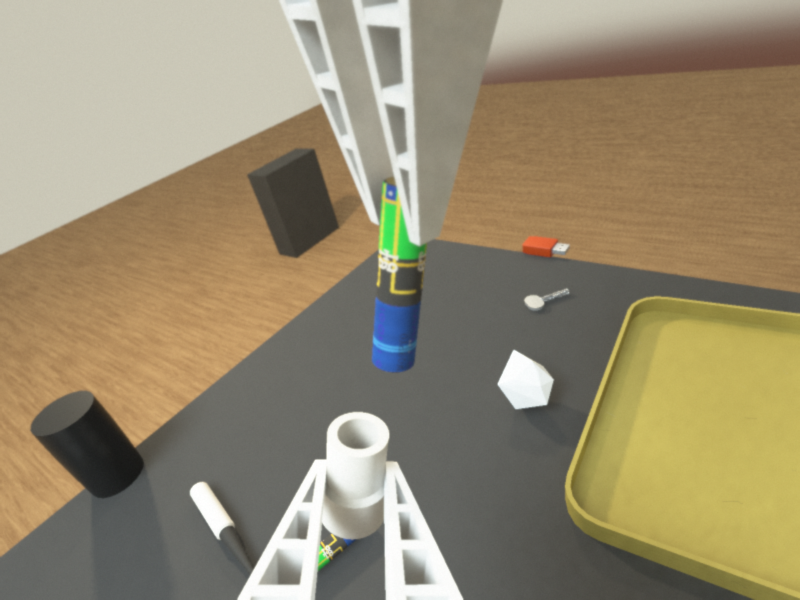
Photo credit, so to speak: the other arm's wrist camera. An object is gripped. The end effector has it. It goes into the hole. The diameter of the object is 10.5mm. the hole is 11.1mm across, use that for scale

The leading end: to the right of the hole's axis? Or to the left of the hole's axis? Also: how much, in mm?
7.1 mm right

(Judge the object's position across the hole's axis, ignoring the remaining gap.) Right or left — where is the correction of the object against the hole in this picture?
Left

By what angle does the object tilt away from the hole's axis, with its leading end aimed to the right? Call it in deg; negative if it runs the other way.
1.0

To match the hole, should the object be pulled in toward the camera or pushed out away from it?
Pulled in

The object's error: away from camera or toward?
Away from the camera.

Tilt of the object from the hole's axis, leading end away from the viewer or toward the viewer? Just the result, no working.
Toward

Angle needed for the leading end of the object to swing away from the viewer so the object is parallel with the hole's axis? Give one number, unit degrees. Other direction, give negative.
4.7
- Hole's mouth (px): (358, 433)
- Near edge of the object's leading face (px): (392, 373)
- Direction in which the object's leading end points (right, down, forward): [-0.08, 0.90, 0.43]
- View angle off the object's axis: 58.2°
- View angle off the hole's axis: 45.3°
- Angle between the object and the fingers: 14.1°
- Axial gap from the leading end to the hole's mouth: 20.4 mm
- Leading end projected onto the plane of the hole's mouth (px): (386, 423)
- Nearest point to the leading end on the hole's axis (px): (362, 370)
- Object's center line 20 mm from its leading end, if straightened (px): (400, 290)
